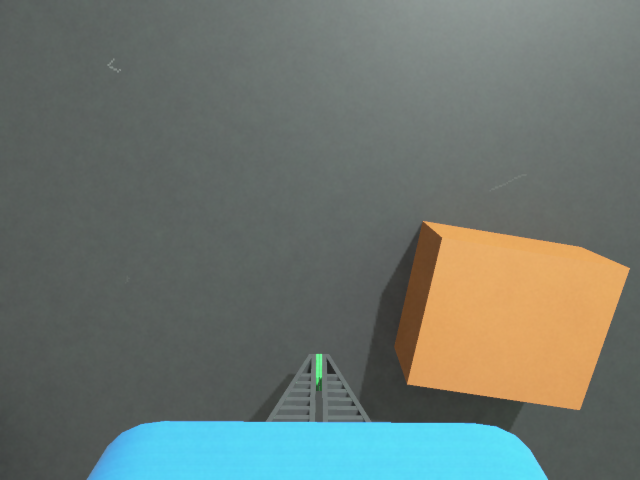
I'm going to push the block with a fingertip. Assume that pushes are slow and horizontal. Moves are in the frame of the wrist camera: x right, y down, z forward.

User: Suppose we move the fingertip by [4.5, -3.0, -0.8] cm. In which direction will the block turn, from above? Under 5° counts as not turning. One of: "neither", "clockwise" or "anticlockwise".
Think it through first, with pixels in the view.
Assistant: The push goes from [319, 360] to [438, 284].
In the view, it goes mostly right.
The center of mass is at [498, 312].
The push's line passes above the center of mass.
Pushing right, above the center of mass, turns it clockwise.
Answer: clockwise
